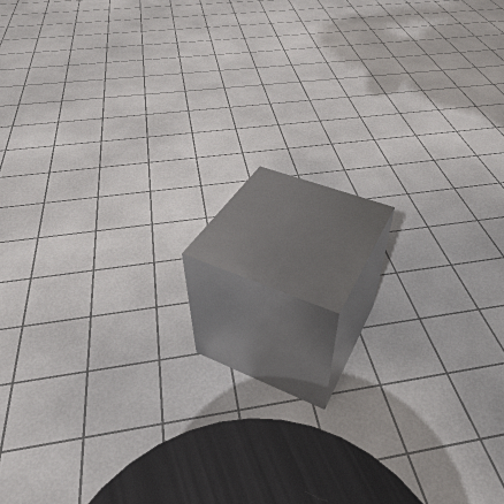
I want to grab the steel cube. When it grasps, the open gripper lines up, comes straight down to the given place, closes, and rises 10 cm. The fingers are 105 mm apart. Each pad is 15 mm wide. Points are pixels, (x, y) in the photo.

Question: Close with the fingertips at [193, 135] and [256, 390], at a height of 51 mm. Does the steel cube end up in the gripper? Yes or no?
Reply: No
